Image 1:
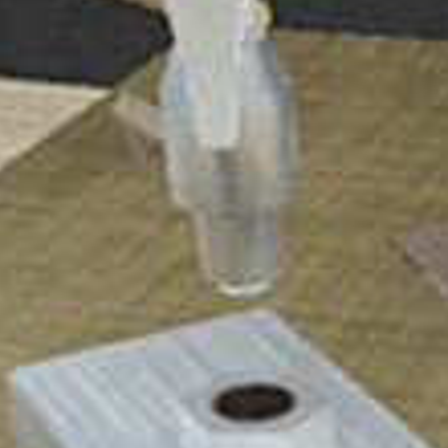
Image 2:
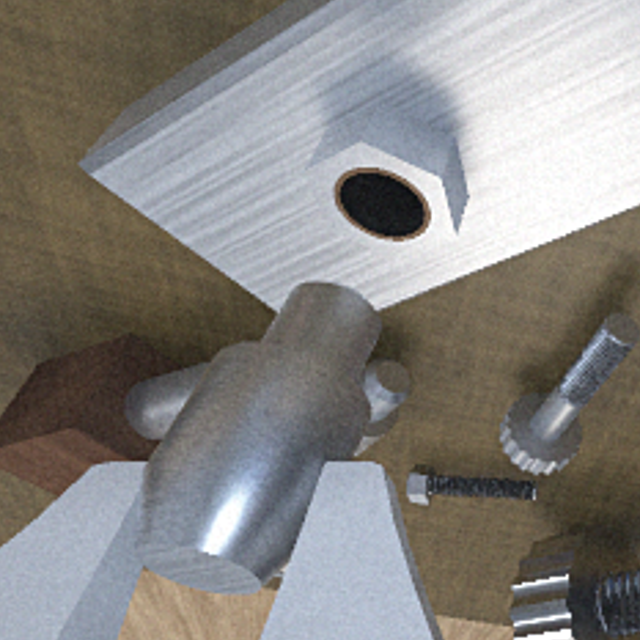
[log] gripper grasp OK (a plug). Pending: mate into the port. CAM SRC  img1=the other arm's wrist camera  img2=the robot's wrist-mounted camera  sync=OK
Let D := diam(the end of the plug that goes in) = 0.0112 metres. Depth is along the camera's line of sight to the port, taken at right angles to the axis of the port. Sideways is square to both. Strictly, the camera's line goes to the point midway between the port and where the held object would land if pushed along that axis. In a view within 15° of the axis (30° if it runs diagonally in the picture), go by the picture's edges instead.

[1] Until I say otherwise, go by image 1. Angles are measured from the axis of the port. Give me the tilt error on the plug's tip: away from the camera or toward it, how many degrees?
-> Away from the camera, 3.5°
